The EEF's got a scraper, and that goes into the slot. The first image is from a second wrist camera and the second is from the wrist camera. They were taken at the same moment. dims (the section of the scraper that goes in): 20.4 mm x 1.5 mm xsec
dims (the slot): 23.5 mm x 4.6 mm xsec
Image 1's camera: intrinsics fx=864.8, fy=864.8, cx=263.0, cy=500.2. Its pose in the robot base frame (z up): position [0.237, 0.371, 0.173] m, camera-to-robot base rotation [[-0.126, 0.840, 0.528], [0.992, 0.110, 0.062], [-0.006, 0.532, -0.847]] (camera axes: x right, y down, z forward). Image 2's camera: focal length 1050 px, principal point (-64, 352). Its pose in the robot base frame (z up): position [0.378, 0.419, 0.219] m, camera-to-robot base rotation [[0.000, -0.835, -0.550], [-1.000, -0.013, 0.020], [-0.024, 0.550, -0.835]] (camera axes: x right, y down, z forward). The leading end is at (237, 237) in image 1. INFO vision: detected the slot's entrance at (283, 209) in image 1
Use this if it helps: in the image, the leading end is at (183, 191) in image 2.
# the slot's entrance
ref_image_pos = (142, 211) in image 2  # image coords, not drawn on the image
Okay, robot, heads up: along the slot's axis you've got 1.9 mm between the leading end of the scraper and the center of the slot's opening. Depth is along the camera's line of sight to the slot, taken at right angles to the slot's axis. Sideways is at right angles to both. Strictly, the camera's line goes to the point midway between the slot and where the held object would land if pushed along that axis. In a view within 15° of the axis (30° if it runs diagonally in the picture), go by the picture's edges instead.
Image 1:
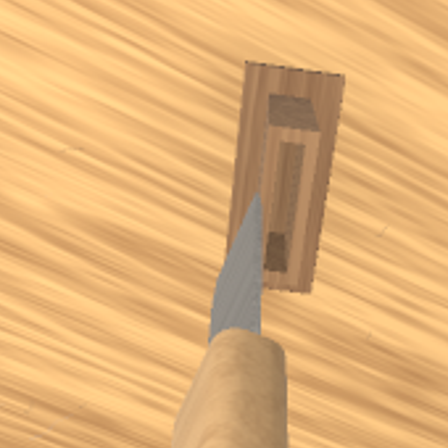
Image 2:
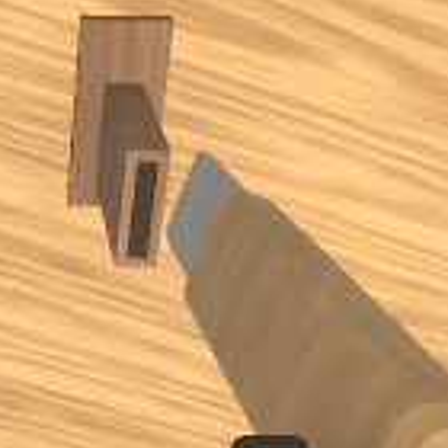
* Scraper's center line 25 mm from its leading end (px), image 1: (233, 308)
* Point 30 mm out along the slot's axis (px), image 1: (286, 256)
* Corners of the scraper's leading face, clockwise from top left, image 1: (255, 192), (259, 194), (221, 279), (217, 278)
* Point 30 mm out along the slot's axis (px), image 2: (163, 277)
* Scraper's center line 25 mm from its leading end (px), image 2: (205, 221)
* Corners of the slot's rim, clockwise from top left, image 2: (137, 161), (159, 161), (146, 258), (126, 258)
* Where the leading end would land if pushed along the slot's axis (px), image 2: (181, 187)
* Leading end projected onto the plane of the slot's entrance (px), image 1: (237, 235)
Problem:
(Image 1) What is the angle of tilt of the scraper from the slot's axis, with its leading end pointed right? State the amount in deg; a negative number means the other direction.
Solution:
0
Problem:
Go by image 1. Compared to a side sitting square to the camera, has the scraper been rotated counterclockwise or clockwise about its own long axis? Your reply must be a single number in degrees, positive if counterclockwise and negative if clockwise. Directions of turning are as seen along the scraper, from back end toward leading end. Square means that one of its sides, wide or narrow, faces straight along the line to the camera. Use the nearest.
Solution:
-19
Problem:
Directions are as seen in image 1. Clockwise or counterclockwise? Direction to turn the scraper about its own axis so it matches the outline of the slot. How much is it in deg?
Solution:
16° counterclockwise
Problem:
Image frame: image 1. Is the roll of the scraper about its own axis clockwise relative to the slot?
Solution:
Yes
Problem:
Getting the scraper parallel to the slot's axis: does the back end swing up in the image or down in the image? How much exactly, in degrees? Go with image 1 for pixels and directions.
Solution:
12° up
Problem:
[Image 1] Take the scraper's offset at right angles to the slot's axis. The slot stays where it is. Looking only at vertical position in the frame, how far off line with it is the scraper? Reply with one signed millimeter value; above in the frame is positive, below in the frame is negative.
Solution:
-4.7 mm
